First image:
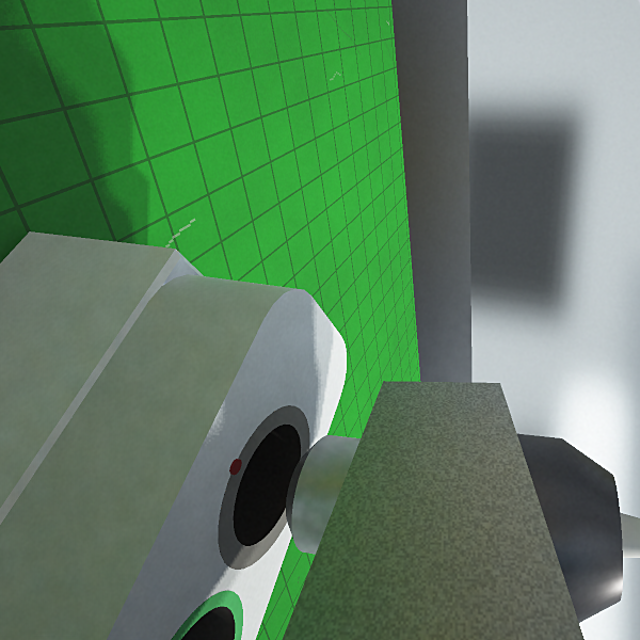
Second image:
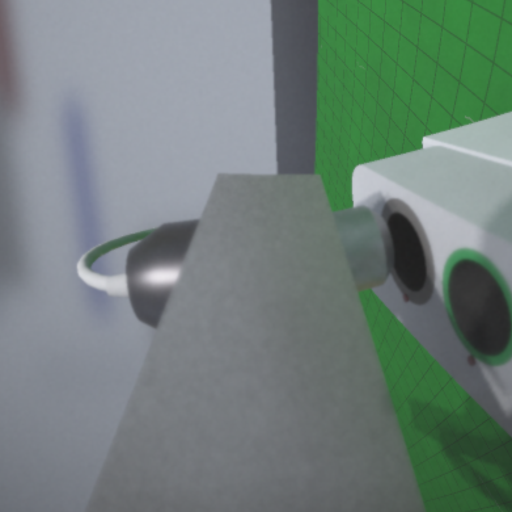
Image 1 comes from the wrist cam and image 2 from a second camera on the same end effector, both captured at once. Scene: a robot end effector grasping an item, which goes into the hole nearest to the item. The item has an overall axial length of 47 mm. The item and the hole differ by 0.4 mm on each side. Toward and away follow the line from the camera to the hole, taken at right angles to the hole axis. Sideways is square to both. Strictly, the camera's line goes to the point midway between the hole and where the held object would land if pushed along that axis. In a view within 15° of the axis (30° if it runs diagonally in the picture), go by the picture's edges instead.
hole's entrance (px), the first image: [270, 482]
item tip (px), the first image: [305, 488]
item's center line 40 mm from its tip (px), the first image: [559, 525]
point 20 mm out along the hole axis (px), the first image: [388, 512]
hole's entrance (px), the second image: [405, 252]
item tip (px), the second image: [383, 242]
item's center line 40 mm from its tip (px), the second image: [176, 281]
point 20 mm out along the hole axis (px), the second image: [309, 280]
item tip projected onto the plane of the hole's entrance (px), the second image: [403, 235]
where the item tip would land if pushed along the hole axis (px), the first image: [281, 482]
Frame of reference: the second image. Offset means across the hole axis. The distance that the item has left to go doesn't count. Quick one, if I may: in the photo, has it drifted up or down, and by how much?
Up, 3.3 mm
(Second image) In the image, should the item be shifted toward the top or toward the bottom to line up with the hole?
Toward the bottom
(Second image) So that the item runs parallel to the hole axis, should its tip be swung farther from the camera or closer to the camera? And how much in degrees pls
farther, 5°
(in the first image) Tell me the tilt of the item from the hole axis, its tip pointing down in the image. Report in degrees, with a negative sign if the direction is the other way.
5
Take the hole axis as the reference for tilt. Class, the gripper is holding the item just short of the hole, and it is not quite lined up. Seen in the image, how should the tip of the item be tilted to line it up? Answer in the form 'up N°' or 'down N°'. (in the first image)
up 5°
